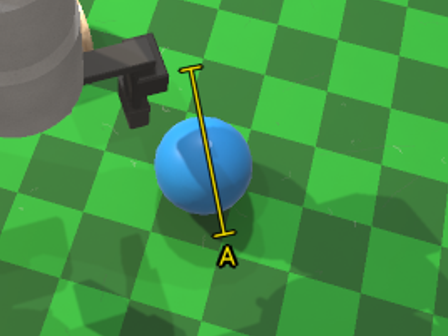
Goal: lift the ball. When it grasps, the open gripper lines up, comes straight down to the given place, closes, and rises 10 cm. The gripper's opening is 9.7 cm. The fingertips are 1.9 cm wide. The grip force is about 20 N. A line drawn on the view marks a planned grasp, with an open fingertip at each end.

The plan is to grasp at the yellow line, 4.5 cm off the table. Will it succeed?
No.
